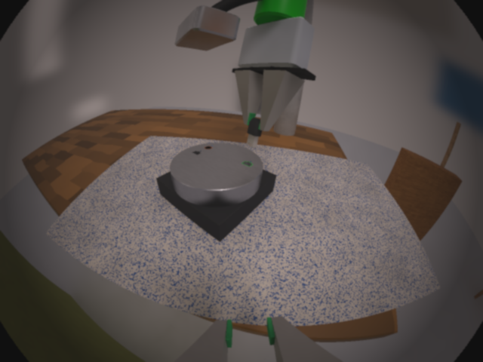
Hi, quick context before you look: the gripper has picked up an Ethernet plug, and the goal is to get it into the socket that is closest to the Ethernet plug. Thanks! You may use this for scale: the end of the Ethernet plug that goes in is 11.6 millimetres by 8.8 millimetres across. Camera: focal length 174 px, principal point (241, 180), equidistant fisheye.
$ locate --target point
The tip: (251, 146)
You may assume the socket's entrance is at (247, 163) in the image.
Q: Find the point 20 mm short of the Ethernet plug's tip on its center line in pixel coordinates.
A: (254, 130)

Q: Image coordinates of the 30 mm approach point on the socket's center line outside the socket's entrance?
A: (249, 143)

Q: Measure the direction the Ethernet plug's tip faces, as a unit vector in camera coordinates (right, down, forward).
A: [-0.19, 0.88, 0.43]

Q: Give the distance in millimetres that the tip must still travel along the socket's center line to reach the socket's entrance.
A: 29.4 mm

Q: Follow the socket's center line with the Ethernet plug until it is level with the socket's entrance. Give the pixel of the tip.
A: (249, 166)

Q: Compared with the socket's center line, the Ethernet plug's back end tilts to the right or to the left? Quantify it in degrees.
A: 6.2 degrees right

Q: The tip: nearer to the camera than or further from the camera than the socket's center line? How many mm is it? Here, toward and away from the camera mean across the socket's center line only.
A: Can't tell exactly from this view: probably between 12.0 mm nearer and 0.0 mm. I'd look again from closer, or from another side.

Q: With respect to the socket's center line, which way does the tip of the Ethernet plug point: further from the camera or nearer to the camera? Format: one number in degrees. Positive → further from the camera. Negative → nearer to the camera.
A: -9.8

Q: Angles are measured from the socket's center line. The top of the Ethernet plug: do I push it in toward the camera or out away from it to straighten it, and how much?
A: In toward the camera, 9.8 degrees

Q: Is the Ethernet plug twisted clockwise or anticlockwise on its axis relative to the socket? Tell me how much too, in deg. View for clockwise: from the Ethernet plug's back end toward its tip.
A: Unclear from this view: somewhere between 46.0 degrees clockwise and 5.0 degrees anticlockwise. I'd look again from closer, or from another side.
